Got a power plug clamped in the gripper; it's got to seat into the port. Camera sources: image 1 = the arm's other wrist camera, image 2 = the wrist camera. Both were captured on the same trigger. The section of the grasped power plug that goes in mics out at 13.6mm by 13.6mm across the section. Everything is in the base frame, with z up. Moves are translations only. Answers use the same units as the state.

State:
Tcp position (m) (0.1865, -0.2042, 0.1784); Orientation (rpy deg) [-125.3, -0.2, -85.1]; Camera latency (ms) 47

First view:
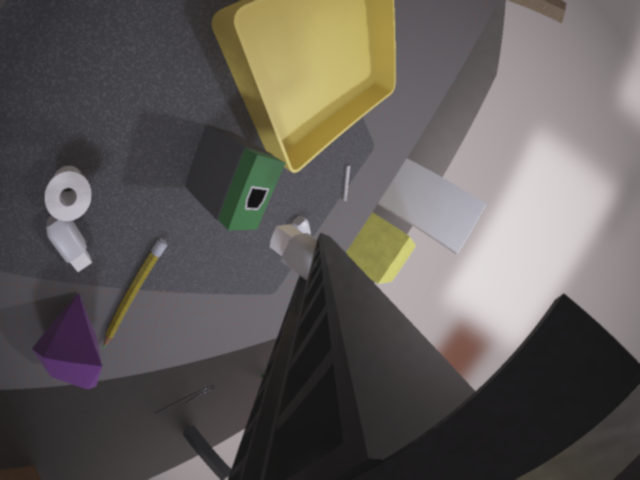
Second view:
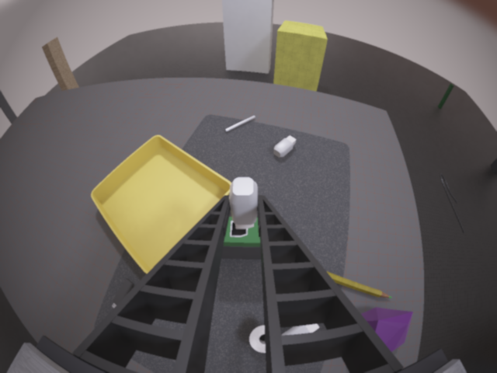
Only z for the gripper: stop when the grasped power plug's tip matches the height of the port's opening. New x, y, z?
(0.1865, -0.2042, 0.1454)

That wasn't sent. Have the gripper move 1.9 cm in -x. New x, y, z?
(0.1675, -0.2042, 0.1784)
